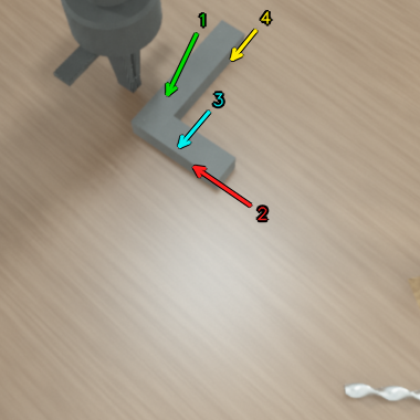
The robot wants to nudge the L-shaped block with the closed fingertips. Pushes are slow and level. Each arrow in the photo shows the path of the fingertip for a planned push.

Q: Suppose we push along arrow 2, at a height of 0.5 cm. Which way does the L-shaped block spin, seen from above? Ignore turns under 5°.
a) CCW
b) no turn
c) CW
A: c
